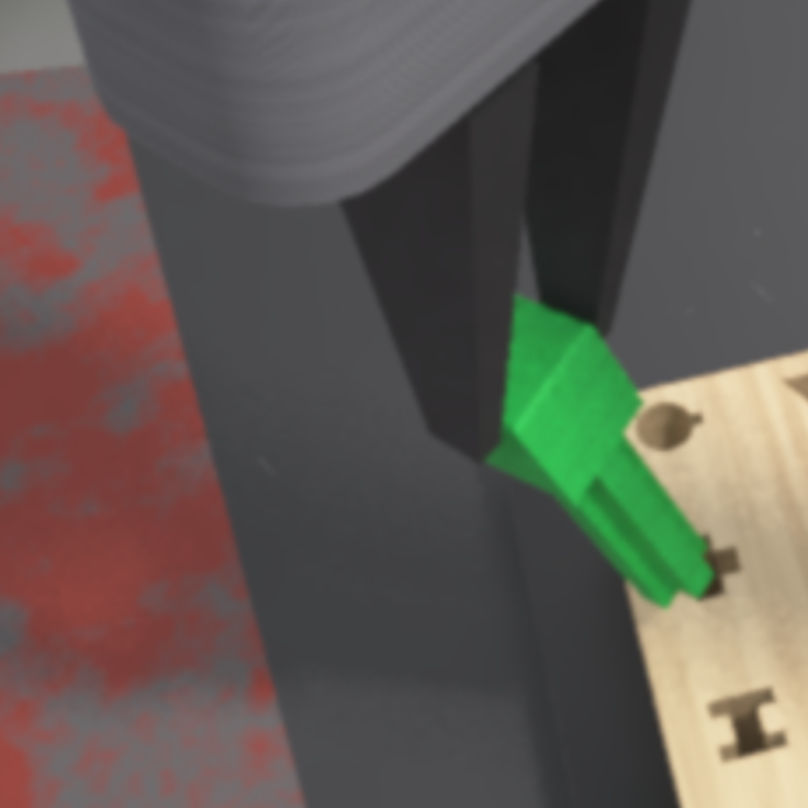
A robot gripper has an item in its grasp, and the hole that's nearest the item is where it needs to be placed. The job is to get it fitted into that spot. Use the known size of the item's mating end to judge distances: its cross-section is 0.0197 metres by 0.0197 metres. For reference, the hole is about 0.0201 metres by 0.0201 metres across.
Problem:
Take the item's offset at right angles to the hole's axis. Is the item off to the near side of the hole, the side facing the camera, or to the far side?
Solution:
near
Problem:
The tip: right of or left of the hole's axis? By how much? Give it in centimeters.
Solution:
0.7 cm left
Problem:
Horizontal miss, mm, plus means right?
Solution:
-7 mm
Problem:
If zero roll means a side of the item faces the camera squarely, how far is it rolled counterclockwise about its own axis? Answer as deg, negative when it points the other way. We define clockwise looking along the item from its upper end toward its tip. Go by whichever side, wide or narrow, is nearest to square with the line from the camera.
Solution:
22
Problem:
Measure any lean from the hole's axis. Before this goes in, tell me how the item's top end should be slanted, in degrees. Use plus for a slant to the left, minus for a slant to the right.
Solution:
-14°
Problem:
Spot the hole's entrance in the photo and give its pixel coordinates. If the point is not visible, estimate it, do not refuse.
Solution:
(703, 567)
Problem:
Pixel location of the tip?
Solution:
(676, 573)
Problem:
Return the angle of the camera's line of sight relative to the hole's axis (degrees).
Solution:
30
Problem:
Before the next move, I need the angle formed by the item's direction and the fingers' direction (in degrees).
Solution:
22
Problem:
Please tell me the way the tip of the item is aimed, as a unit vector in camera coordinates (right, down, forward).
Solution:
[0.26, 0.47, 0.84]
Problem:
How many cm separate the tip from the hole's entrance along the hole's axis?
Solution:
2.2 cm
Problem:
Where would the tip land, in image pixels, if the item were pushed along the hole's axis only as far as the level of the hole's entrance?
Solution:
(684, 614)
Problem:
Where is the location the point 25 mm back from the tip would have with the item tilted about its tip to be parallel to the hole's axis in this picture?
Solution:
(666, 523)
